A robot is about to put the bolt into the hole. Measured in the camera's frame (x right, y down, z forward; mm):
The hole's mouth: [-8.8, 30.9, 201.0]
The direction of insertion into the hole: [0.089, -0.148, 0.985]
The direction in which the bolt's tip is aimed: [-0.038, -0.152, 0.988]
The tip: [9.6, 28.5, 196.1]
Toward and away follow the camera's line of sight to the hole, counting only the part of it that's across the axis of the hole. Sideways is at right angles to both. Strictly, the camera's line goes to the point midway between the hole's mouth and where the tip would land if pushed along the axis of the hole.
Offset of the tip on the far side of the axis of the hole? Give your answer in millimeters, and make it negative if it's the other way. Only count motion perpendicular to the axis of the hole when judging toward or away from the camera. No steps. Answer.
-8

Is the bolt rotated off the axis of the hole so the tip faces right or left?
left

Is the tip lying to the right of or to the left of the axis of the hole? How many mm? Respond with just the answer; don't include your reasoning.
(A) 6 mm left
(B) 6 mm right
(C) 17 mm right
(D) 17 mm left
C
